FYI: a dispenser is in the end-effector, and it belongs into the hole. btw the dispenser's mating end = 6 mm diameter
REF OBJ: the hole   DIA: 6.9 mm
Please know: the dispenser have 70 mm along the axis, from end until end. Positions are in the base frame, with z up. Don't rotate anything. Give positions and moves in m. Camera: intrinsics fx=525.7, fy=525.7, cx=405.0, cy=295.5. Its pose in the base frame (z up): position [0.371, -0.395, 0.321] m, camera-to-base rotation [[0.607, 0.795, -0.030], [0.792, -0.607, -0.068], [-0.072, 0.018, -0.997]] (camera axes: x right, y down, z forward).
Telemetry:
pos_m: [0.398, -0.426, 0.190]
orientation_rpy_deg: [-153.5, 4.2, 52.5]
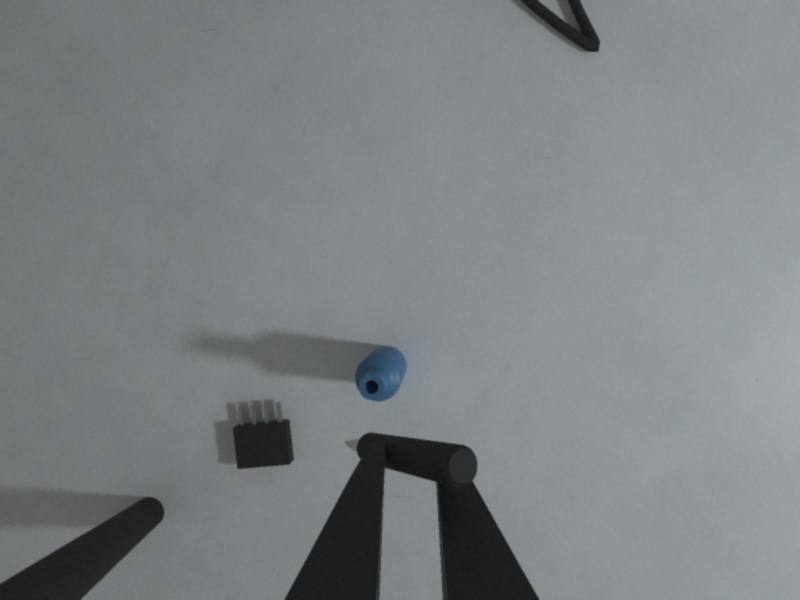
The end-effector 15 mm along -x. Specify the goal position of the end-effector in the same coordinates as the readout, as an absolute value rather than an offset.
[0.383, -0.426, 0.190]

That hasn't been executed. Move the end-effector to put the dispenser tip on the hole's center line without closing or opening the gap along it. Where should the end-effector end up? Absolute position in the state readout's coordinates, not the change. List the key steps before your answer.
Now at [0.398, -0.426, 0.190]
Move by [-0.003, -0.002, 0.000]
x: 0.398 - 0.003 = 0.395
y: -0.426 - 0.002 = -0.428
z: 0.190 + 0.000 = 0.190
Answer: [0.395, -0.428, 0.190]
